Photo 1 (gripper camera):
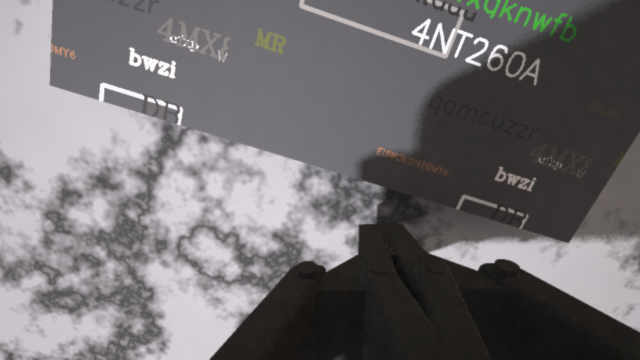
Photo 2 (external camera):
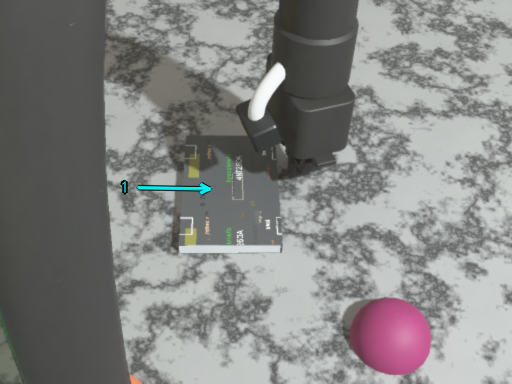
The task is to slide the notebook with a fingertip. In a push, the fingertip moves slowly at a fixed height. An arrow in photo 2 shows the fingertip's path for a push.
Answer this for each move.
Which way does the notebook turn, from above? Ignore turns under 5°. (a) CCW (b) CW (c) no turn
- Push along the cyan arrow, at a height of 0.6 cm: c
